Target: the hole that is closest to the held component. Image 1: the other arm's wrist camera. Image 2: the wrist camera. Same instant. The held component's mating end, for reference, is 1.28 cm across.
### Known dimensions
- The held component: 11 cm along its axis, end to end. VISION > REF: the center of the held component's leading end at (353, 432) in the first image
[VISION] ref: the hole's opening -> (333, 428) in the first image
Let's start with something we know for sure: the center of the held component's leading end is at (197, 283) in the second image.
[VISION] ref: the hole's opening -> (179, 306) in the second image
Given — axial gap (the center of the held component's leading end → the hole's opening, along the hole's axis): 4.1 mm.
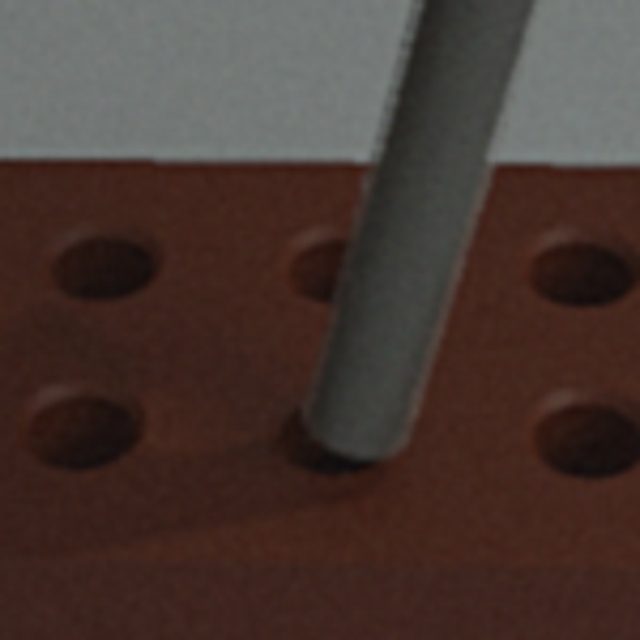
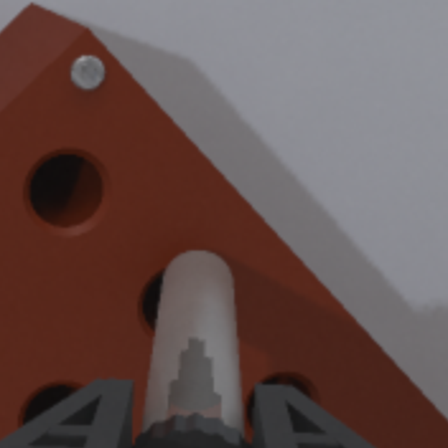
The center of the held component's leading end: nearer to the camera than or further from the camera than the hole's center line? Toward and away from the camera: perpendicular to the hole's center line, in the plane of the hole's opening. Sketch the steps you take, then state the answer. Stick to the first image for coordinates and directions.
The first image: tip at (353, 432), hole at (333, 428)
The second image: tip at (197, 283), hole at (179, 306)
Let g be the gap along the axis, d the offset away from the first image's camera, and s the offset to the right in the first image
s ≈ 2.3 mm
In the first image it looks -0.4 mm out along the axis: 0.75 g + 0.66 d = -0.4
In the second image it looks 5.3 mm across the axis (right is positive): -1.0 d - 0.01 s = 5.3
Solving: g = 4.2 mm, d = -5.3 mm
=> nearer
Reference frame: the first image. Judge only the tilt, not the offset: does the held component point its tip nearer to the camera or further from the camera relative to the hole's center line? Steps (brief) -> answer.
If it were straight, the held component would be seen about 49° from end-on
It's seen about 60° from end-on
Its rear end leans 60 - 49 = 11° further from the camera, so its tip points nearer to the camera
=> nearer
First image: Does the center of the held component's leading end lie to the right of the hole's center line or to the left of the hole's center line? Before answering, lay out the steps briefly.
Tip at (353, 432), hole at (333, 428)
Gap along the axis ≈ 4.1 mm
Pushed straight in, it lands at (352, 459)
Its miss has a component of 19.6 px to the right
Scale that way ≈ 8.33 px/mm
Offset = 19.6 / 8.33 = 2.4 mm
=> right
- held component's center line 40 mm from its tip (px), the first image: (450, 97)
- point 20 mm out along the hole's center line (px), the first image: (335, 288)
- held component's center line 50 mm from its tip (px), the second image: (195, 354)
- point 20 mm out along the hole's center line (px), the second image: (210, 337)
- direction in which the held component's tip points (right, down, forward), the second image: [0.01, -0.20, 0.98]
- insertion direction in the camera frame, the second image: [-0.28, -0.25, 0.93]
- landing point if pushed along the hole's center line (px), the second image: (191, 277)
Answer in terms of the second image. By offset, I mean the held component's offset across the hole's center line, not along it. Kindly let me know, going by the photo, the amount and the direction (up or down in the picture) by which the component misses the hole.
Up, 5.4 mm
